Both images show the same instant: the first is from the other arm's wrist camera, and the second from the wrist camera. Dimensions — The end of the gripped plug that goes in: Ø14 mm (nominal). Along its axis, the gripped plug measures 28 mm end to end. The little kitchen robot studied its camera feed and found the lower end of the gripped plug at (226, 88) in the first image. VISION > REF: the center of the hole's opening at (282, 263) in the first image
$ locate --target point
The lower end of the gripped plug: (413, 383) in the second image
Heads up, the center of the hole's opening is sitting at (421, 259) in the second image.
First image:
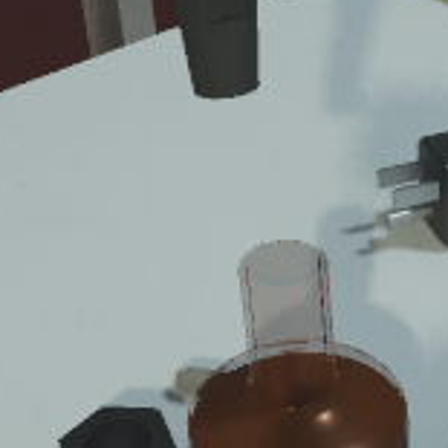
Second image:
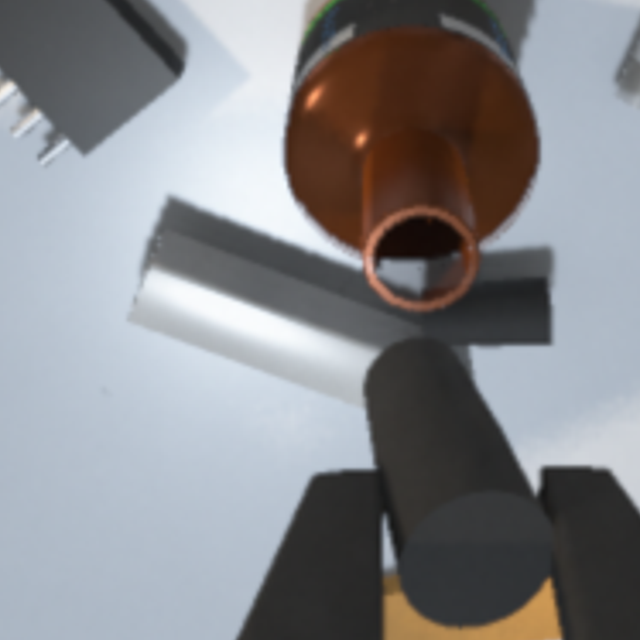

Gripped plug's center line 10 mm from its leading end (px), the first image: (220, 34)
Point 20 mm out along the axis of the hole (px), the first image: (274, 176)
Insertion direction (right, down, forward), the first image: [0.07, 0.87, 0.49]
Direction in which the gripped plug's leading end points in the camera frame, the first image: [0.09, 0.94, 0.33]
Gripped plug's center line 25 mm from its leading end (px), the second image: (470, 539)
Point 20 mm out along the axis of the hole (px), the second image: (428, 334)
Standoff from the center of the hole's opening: 40.9 mm
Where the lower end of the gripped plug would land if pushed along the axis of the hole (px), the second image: (403, 216)
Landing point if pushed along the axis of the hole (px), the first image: (247, 276)
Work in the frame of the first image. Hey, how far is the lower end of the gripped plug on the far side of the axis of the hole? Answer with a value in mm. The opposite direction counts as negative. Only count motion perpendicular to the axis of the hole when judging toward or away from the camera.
-2.8
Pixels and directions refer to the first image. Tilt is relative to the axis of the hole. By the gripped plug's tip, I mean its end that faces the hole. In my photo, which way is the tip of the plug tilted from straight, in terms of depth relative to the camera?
Toward the camera
